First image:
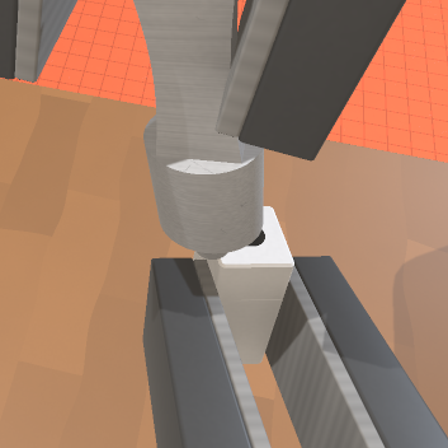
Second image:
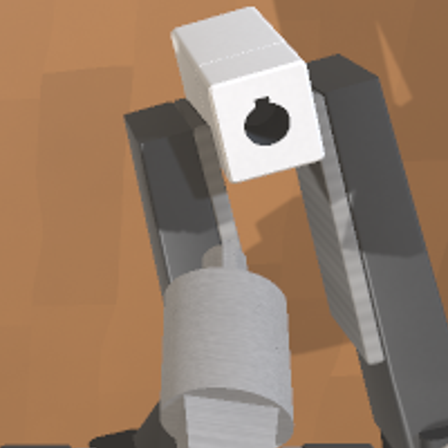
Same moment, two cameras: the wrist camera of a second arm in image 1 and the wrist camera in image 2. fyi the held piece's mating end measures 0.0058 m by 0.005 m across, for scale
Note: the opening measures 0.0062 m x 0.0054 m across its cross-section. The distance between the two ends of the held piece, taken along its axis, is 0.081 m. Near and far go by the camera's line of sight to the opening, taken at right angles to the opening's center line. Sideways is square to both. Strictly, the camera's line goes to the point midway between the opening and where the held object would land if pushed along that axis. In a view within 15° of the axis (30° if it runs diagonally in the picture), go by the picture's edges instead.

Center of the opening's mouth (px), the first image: (247, 233)
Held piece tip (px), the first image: (212, 244)
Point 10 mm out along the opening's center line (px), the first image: (260, 186)
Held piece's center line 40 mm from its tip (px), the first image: (193, 40)
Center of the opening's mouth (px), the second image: (267, 124)
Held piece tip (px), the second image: (224, 260)
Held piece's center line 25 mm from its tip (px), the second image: (226, 424)
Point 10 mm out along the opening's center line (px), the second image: (289, 155)
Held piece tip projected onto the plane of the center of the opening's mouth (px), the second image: (207, 226)
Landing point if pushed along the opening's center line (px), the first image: (202, 289)
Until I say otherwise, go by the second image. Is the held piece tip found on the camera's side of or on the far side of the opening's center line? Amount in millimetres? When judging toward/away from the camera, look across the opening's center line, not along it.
Far side, 8.1 mm
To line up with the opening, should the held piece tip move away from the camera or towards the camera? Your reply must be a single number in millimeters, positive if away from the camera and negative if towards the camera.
-8.1
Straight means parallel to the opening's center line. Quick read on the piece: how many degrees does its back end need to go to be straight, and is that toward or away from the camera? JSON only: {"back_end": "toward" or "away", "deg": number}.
{"back_end": "toward", "deg": 9}
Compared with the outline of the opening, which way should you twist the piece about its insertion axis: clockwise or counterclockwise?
Twist it counterclockwise.
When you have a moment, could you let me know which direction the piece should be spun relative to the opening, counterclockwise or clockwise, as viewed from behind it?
Counterclockwise
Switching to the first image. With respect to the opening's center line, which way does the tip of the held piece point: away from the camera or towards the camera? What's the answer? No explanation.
Away
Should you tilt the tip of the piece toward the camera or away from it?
toward
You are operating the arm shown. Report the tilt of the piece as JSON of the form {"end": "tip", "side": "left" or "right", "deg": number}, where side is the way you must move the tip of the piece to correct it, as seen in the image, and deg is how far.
{"end": "tip", "side": "left", "deg": 8}
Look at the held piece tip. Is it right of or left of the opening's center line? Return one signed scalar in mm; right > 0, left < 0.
-4.5
